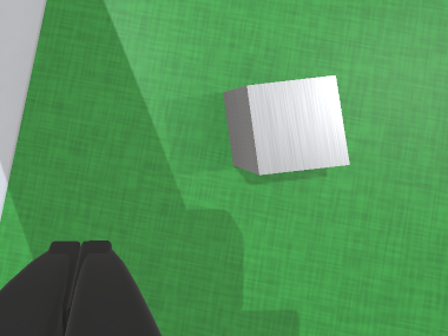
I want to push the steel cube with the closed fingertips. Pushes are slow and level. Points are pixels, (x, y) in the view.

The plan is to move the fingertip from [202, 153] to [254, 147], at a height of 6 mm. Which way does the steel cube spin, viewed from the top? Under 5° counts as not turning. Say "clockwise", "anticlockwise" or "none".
anticlockwise

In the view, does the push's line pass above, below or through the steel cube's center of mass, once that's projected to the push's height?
Below it

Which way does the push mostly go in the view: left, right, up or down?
right
